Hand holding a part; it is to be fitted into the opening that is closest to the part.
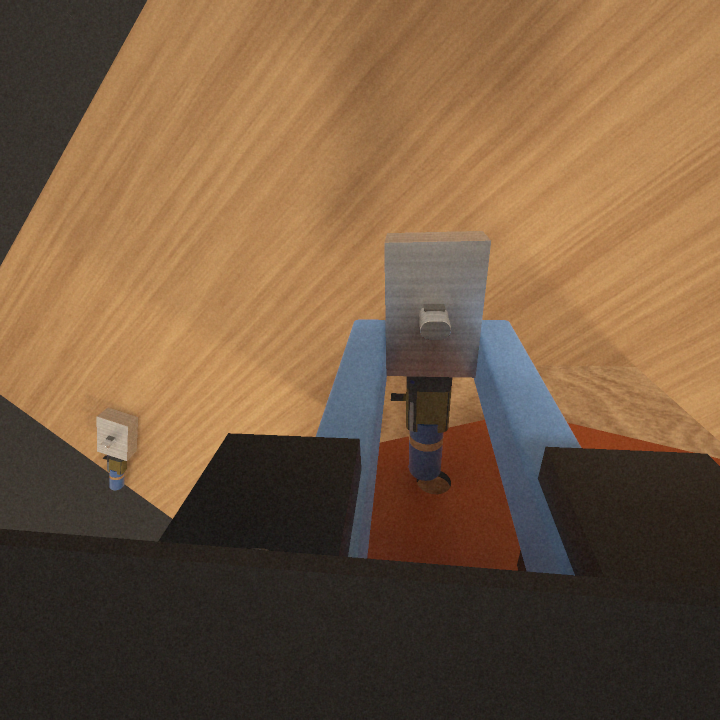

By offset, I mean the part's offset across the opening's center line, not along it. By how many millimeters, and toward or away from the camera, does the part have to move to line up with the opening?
2 mm toward the camera.

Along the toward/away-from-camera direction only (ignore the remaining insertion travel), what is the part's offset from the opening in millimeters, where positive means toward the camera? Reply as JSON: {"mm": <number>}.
{"mm": -2}

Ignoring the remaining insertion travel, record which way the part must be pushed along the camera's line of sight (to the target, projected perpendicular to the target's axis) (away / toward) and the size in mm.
Toward, 2 mm

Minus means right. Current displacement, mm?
3 mm

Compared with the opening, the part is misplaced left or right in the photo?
Left

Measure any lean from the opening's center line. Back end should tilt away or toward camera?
away

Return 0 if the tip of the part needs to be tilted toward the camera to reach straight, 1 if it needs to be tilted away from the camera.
0

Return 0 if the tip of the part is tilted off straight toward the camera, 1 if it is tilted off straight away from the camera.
1
